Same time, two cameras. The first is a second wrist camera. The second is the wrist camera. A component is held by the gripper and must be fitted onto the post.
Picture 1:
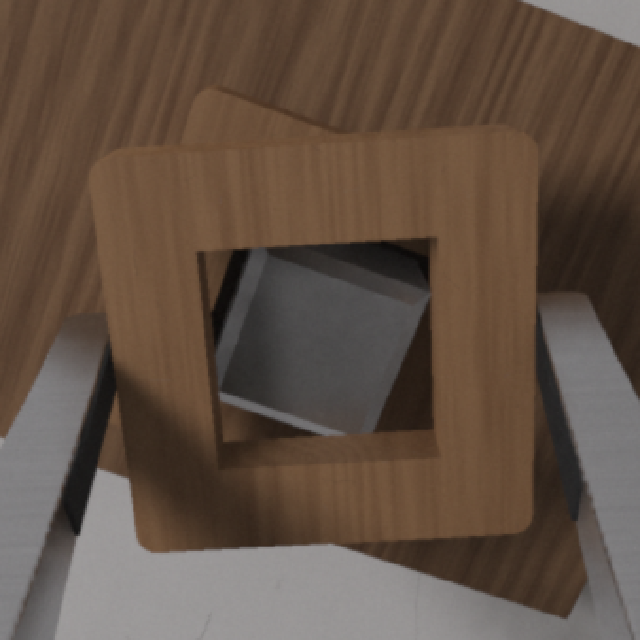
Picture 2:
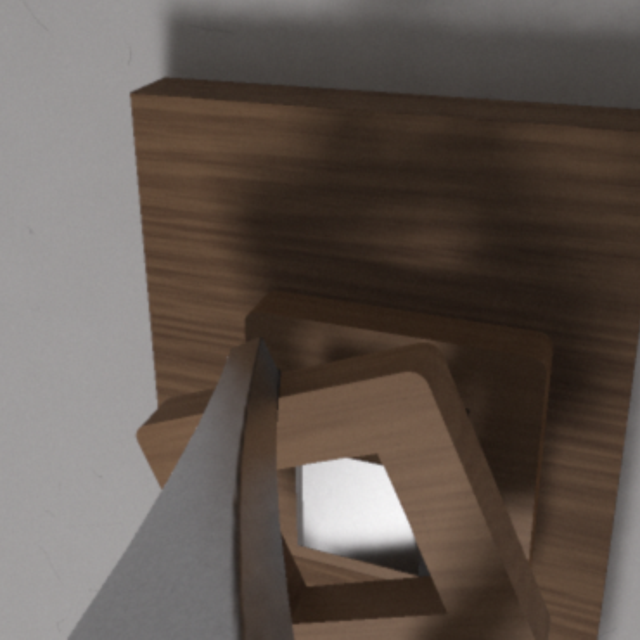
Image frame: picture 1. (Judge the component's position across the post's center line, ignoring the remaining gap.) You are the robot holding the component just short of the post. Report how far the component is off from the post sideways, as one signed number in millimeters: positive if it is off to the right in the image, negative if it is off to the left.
+1.1 mm

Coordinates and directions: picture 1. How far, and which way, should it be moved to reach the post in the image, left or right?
1.1 mm left

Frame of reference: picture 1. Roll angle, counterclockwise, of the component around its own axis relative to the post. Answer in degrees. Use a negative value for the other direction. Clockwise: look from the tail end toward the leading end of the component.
+24

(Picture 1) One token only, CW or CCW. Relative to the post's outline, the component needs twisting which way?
CW

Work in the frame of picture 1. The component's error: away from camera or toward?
Toward the camera.

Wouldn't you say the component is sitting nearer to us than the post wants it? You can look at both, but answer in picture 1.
Yes

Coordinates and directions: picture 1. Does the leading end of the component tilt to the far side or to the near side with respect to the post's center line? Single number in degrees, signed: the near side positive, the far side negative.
0

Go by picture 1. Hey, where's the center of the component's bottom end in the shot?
[322, 336]

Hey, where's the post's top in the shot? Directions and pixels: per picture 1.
[314, 349]

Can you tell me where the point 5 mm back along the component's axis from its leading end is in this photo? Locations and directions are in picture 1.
[322, 348]

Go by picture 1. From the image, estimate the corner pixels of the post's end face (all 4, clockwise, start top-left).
[267, 254], [412, 305], [357, 437], [219, 391]

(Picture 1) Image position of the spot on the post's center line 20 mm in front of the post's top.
[315, 405]

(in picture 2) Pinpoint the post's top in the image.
[360, 512]

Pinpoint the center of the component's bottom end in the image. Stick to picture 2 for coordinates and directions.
[347, 508]

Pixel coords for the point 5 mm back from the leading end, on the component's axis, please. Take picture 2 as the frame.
[337, 528]

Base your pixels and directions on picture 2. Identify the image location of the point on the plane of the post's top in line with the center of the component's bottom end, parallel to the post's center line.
[348, 507]

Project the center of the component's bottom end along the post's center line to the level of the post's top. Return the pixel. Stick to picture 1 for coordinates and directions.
[322, 335]

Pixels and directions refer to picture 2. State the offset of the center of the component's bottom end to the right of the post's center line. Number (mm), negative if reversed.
-2.1

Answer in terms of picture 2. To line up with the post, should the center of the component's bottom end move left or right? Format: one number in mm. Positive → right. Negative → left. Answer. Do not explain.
+2.1
